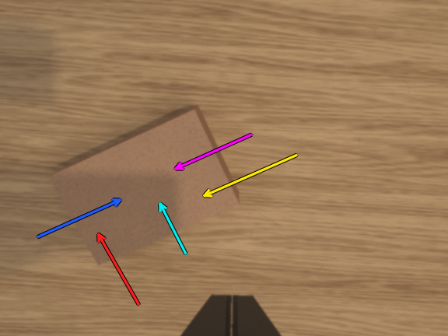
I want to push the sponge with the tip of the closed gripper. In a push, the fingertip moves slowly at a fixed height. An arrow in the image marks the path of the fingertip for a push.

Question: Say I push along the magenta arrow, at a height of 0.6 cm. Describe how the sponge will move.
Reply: It slides along with almost no turn.
